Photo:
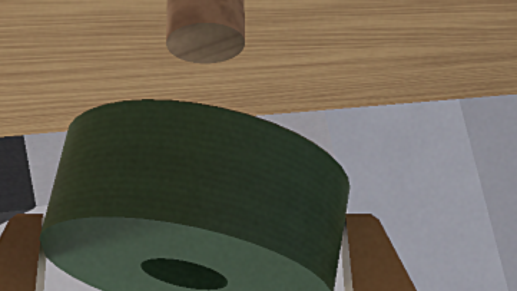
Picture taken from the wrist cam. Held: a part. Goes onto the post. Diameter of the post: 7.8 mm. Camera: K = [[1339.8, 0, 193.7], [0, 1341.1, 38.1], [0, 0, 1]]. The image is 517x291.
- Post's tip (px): (205, 43)
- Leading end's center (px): (207, 162)
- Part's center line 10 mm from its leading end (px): (187, 260)
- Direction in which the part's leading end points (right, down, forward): [0.20, -0.87, 0.45]
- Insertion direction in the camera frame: [0.00, -0.85, 0.52]
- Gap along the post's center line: 11 mm
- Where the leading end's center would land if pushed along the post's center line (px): (206, 65)

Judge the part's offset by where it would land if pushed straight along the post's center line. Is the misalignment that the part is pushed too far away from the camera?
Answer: Yes

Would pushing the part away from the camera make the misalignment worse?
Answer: Yes

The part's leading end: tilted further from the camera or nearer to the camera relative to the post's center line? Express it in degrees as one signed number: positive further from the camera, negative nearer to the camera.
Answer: -4

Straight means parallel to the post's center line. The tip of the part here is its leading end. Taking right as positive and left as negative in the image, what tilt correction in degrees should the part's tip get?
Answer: -11°

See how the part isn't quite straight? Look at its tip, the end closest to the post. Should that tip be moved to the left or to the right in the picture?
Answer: Left
